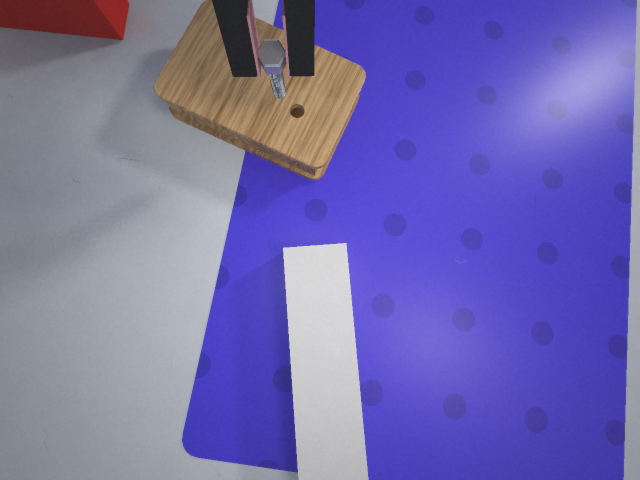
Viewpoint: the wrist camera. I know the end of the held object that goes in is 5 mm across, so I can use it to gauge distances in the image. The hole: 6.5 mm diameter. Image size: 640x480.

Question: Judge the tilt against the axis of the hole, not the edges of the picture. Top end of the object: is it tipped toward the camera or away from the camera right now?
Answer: toward
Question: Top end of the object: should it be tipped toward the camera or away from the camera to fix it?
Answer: away
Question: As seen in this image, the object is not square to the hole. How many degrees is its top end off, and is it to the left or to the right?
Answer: 2 degrees, to the left
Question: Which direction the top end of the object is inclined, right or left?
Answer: It is inclined to the left.
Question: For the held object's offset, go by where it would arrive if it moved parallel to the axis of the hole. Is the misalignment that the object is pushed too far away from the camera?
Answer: No
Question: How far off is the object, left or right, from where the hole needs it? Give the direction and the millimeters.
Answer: 6.6 mm left
